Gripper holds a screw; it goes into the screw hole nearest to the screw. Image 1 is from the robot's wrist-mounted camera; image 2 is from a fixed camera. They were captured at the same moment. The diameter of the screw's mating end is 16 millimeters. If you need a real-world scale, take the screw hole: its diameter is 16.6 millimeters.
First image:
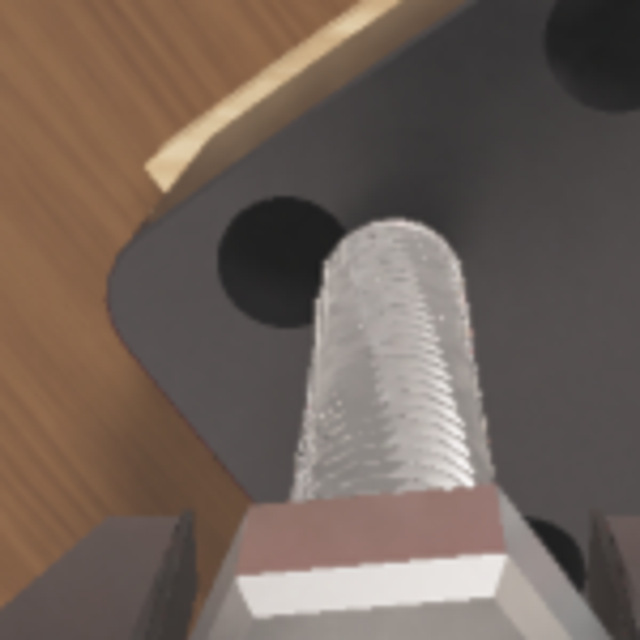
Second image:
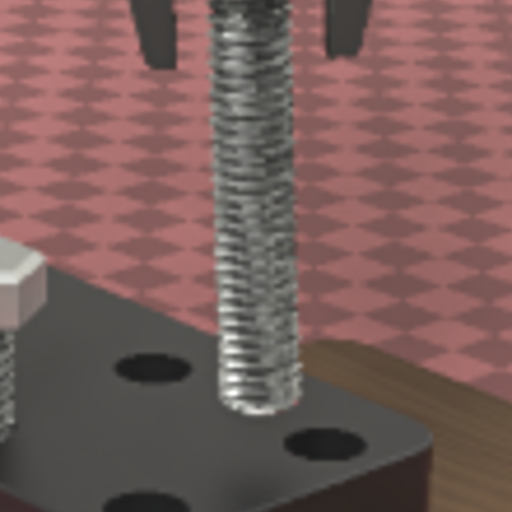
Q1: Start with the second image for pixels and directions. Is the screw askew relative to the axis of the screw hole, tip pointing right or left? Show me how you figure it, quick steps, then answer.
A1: Tip at (260, 399)
50 mm back along its center line: (253, 153)
If it were straight, that would be at (266, 151)
The difference has a component of 12.8 px left
At about 5.38 px/mm, that's 12.8 / 5.38 = 2.4 mm
Its tail end leans asin(2.4 / 50) = 3° that way, so its tip points right
Answer: Right
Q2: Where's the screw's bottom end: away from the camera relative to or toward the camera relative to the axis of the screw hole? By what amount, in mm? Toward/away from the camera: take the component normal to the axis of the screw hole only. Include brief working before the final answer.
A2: The second image: tip at (260, 399), screw hole at (325, 444)
The first image: tip at (392, 285), screw hole at (285, 263)
Let g be the gap along the axis, d the offset away from the second image's camera, and s the offset to the right in the second image
s ≈ -13.0 mm
In the second image it looks 8.2 mm out along the axis: 0.92 g + 0.4 d = 8.2
In the first image it looks -2.2 mm out along the axis: 0.31 g + 0.92 d + 0.22 s = -2.2
Solving: g = 10.1 mm, d = -2.7 mm
Answer: Toward, 2.7 mm
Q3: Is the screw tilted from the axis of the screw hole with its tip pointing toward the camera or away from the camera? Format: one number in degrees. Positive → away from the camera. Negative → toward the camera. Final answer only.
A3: 1
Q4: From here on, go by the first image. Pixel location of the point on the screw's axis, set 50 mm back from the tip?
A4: (393, 461)
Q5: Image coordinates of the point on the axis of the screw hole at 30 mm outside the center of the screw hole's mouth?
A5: (251, 349)
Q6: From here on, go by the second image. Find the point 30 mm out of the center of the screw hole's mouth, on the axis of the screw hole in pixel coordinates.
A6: (330, 301)
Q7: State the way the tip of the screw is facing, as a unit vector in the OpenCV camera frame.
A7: [0.00, 0.87, 0.49]
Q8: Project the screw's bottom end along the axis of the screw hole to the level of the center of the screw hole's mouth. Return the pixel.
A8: (258, 447)
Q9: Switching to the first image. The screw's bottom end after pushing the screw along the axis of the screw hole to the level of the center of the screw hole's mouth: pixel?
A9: (397, 259)
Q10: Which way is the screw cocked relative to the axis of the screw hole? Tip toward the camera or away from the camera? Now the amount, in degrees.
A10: Away, 2°
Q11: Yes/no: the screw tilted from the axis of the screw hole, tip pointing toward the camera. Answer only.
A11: No
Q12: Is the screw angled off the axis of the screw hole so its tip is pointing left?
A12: Yes
